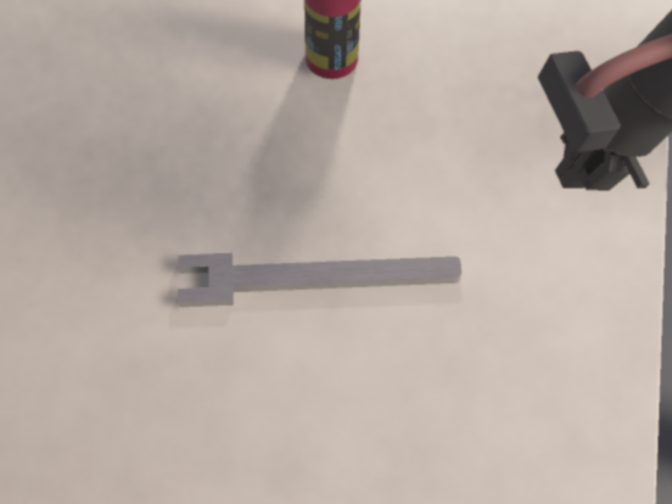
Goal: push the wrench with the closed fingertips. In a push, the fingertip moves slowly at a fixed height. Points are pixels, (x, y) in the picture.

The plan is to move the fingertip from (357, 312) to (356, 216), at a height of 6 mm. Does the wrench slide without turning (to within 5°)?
No.

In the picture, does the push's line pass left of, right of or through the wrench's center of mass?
Right of it

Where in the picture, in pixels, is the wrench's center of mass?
(307, 275)

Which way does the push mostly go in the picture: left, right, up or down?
up
